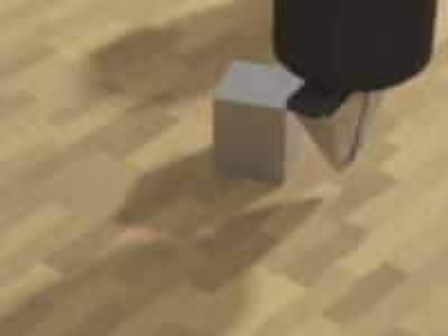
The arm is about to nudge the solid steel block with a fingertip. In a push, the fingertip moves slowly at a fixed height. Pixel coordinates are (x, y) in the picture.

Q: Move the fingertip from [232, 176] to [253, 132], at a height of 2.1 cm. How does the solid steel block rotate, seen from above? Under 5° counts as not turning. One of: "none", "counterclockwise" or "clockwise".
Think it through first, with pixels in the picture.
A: In the picture, it goes mostly up.
The center of mass is at [258, 122].
The push's line passes through the center of mass.
Pushing up, through the center of mass, slides it with almost no turn.
Answer: none
